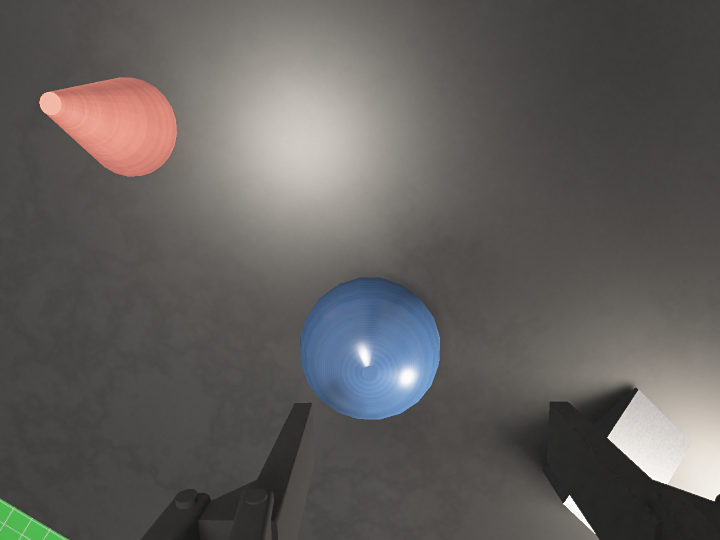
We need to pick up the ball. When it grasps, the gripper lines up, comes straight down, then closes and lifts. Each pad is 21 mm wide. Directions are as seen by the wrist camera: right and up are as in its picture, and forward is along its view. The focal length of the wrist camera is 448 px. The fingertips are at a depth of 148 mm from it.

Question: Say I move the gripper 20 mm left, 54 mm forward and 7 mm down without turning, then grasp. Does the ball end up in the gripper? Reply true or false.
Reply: false

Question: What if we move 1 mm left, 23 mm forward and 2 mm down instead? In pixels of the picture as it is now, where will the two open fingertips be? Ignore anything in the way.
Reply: (317, 417) and (521, 416)

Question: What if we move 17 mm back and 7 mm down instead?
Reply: (307, 479) and (572, 478)
